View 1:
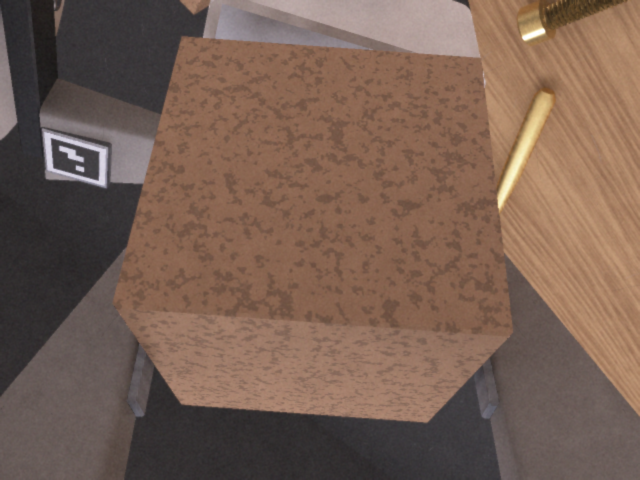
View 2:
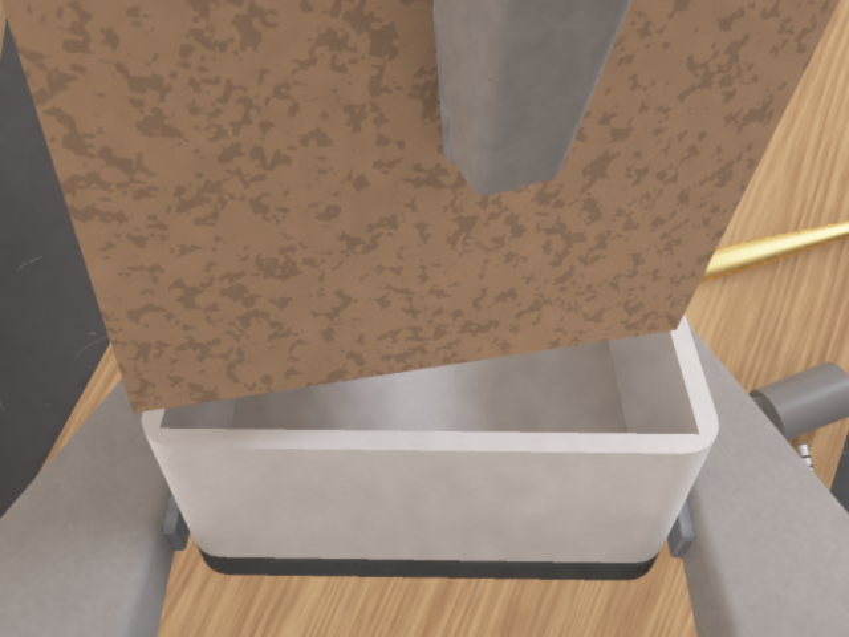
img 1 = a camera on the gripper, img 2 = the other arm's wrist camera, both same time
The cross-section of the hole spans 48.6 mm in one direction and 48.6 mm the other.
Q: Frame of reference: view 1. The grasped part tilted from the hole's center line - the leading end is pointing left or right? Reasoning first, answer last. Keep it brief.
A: Leading end at (324, 142)
30 mm back along its center line: (314, 281)
If it were straight, that would be at (319, 274)
The difference has a component of 5.3 px left
At about 6.01 px/mm, that's 5.3 / 6.01 = 0.9 mm
Its back end leans asin(0.9 / 30) = 2° that way, so its leading end points right
Final answer: right
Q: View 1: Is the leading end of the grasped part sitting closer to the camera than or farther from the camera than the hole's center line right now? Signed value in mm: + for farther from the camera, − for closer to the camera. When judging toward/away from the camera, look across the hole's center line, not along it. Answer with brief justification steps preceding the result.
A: View 1: leading end at (324, 142), hole at (314, 137)
View 2: leading end at (368, 198), hole at (429, 251)
Let g be the gap along the axis, d the offset away from view 1's camera, and s the offset to the right in view 1
s ≈ 1.9 mm
In view 1 it looks 0.8 mm out along the axis: 0.71 g + 0.71 d - 0.01 s = 0.8
In view 2 it looks -6.5 mm across the axis (right is positive): 0.96 d - 0.29 s = -6.5
Solving: g = 7.4 mm, d = -6.2 mm
Final answer: -6.2
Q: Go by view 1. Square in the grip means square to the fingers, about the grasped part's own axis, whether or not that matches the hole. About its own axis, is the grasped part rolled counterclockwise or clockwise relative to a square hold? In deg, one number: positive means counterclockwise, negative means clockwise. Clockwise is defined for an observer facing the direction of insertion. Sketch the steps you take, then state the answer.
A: Across its leading end, its midline runs from (202, 133) to (445, 150)
Square in the fingers, that would run from (203, 135) to (446, 148)
So it's rolled about 2° clockwise
Final answer: -2
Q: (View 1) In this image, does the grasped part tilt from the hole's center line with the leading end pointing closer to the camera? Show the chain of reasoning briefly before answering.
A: Leading end at (324, 142)
30 mm back along its center line: (314, 281)
If it were straight, that would be at (319, 274)
The difference has a component of 7.9 px farther from the camera
At about 3.1 px/mm, that's 7.9 / 3.1 = 2.5 mm
Its back end leans asin(2.5 / 30) = 5° that way, so its leading end points closer to the camera
Final answer: yes
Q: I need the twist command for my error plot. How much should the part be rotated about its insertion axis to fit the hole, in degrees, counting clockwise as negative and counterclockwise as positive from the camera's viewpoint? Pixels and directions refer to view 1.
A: -16°
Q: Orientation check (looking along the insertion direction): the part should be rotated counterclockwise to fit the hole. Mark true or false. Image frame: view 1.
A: False
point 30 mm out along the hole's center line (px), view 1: (309, 256)
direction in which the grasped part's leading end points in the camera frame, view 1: [0.06, -0.87, 0.50]
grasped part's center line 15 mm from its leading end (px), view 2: (374, 66)
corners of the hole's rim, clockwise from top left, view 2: (250, 130), (612, 132), (700, 434), (159, 428)
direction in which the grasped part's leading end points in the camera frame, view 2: [-0.08, 0.68, 0.73]
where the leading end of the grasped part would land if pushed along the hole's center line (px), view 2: (371, 251)
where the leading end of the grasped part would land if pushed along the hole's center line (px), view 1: (324, 115)
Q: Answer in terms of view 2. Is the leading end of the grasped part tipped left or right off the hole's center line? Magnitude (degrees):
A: left, 5 deg
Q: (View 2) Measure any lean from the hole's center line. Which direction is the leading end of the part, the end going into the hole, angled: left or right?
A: left
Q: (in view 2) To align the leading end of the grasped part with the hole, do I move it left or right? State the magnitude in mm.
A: right, 6.5 mm
